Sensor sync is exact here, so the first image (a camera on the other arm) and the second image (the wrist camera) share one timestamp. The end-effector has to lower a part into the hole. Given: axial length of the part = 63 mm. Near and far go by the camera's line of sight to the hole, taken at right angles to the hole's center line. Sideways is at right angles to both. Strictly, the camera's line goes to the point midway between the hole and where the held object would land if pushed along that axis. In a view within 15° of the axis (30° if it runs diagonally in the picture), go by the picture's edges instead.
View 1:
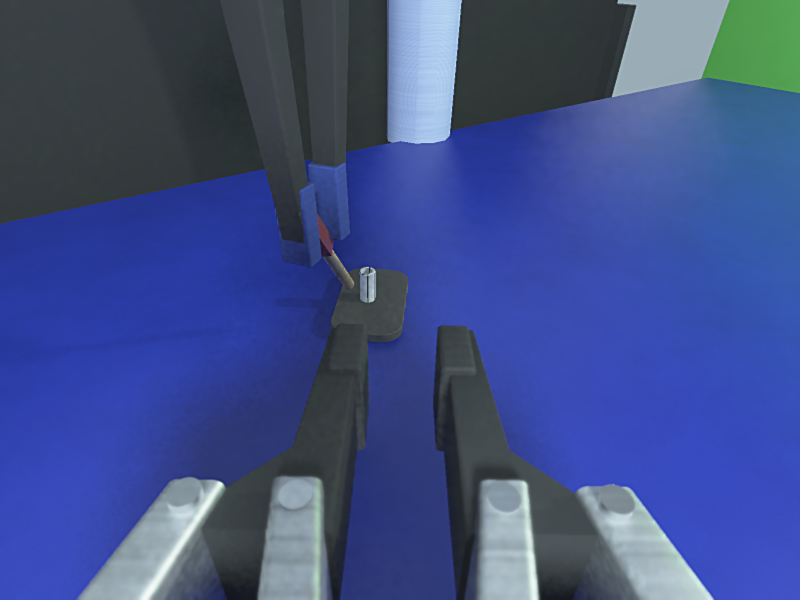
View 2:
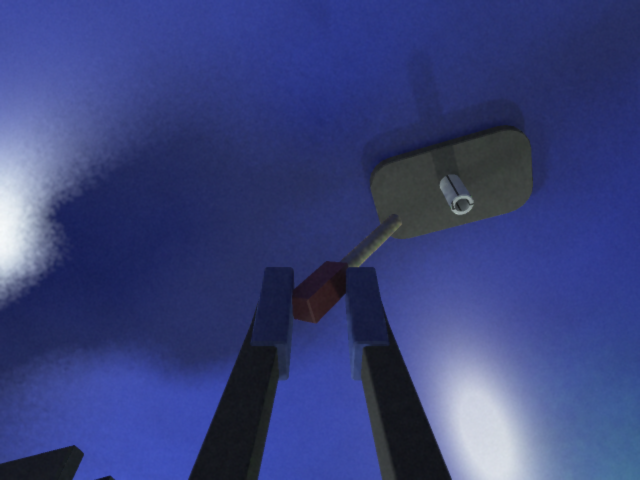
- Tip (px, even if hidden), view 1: (349,284)
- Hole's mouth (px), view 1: (367,270)
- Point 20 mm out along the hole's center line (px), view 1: (367,240)
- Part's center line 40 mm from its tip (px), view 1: (324,249)
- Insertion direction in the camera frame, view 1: [-0.03, 0.82, 0.57]
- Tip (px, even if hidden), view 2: (396,219)
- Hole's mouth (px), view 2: (462,205)
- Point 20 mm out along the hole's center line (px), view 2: (477,231)
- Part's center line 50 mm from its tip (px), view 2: (324,287)
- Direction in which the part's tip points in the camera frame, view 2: [0.57, -0.46, 0.68]
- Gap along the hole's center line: 7.1 mm
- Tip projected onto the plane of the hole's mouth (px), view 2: (393,210)
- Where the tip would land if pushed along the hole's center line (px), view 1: (349,296)
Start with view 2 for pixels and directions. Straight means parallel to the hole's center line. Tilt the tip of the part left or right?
Left
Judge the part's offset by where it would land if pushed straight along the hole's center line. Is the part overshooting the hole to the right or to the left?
left
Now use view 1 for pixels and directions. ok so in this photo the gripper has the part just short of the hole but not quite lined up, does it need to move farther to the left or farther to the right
farther to the right
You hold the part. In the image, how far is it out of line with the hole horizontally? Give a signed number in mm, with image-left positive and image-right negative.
+10.2 mm
